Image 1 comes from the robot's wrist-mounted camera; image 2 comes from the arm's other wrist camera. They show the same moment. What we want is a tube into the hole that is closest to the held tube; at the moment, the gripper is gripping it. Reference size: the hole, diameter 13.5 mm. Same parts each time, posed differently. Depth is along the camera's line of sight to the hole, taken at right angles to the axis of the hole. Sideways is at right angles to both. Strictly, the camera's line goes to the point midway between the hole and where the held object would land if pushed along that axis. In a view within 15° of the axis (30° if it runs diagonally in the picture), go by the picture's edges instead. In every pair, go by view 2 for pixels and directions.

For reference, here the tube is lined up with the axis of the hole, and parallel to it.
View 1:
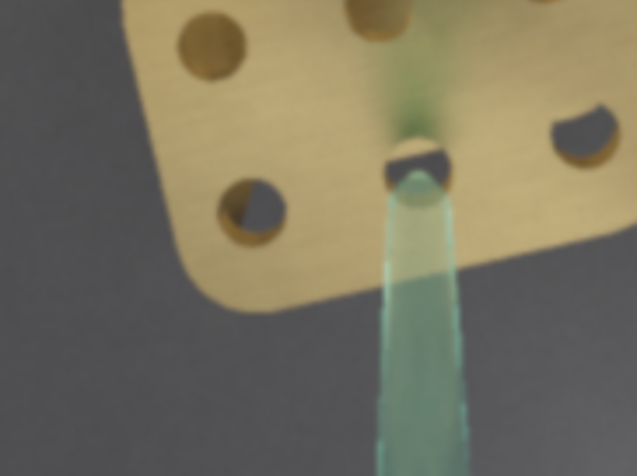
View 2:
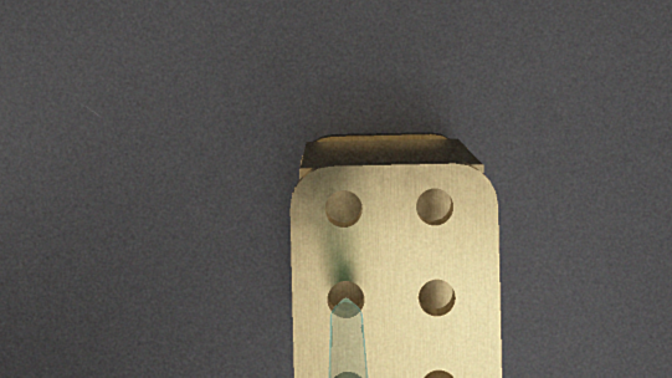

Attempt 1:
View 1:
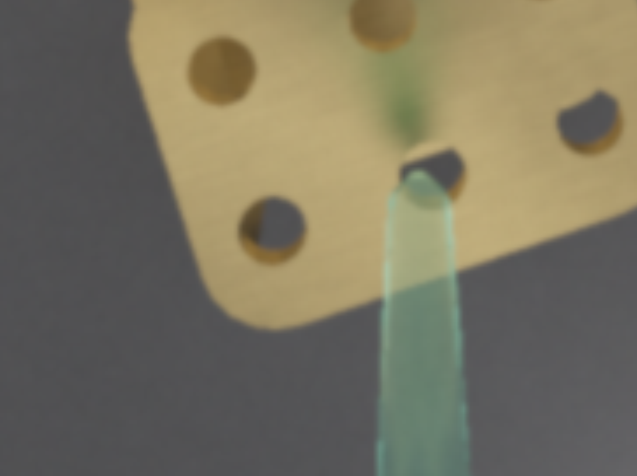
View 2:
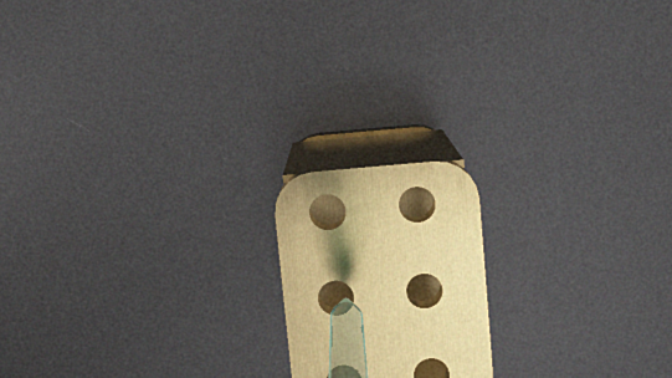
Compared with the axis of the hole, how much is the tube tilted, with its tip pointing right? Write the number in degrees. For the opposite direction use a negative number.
0

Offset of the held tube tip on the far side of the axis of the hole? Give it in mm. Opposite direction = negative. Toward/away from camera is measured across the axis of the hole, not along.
-2
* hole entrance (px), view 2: (335,298)
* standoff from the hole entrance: 6 mm

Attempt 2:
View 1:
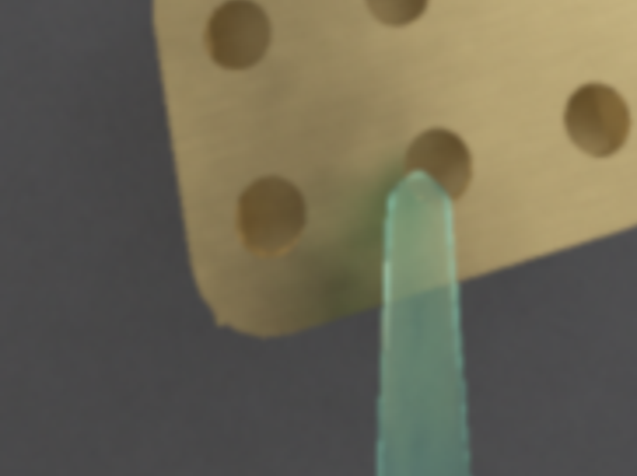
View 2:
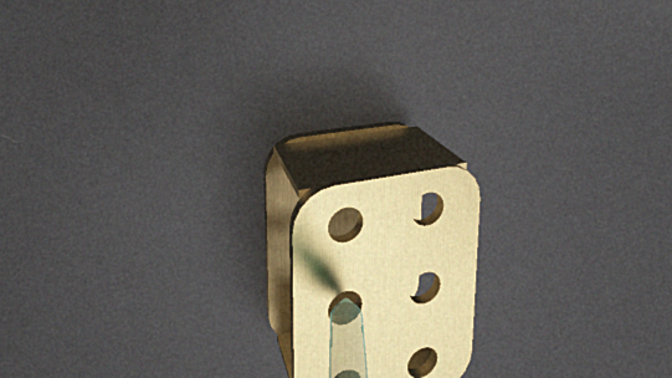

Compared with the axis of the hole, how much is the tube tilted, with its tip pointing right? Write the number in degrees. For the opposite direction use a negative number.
14

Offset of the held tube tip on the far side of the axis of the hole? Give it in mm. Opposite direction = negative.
-4
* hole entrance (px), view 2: (345,307)
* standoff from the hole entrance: 2 mm

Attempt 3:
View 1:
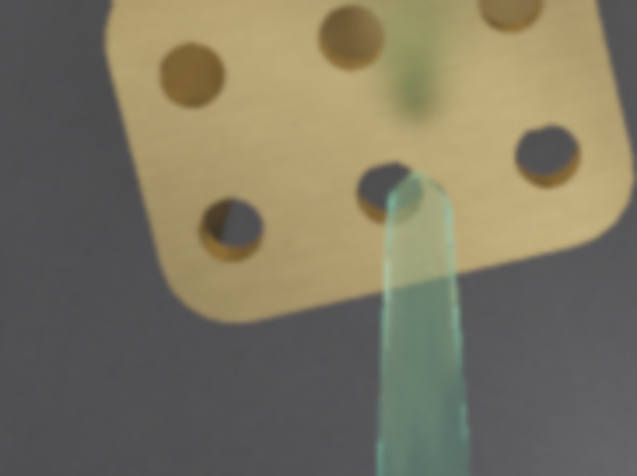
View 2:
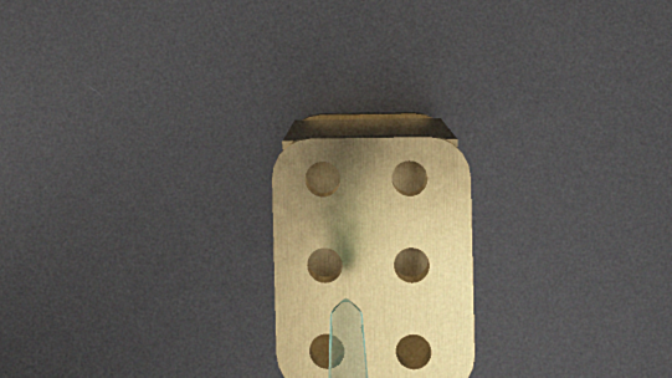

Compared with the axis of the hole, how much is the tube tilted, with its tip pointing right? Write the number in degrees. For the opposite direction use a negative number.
-2

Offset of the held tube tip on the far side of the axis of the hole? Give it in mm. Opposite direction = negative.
7
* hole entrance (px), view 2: (324,265)
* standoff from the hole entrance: 11 mm
